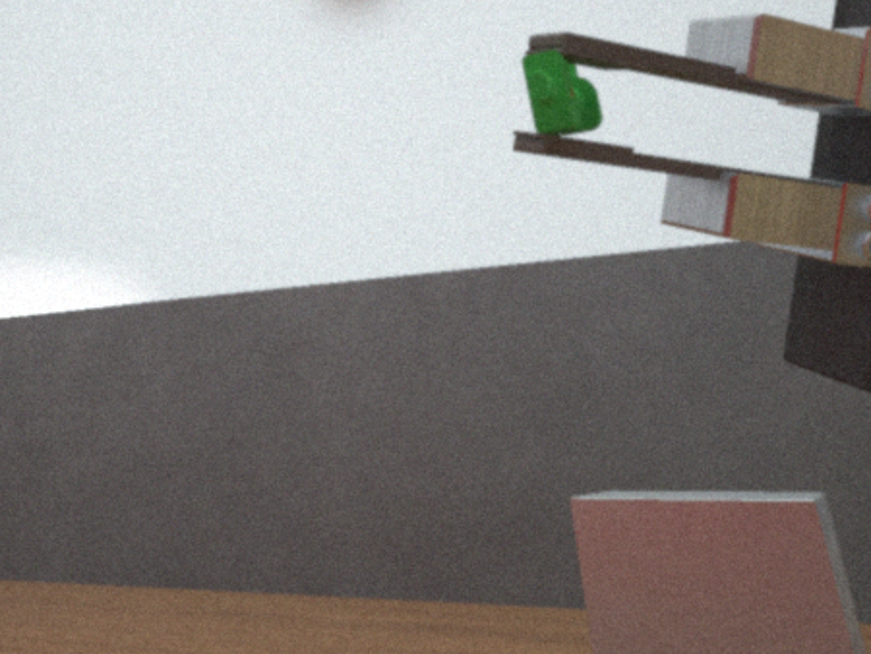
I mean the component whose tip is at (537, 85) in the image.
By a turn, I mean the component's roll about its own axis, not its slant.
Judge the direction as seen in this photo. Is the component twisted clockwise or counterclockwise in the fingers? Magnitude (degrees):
19° counterclockwise
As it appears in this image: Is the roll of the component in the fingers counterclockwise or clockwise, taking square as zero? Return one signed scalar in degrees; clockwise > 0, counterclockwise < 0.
-19
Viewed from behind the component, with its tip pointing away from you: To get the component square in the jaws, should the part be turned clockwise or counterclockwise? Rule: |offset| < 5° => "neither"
counterclockwise
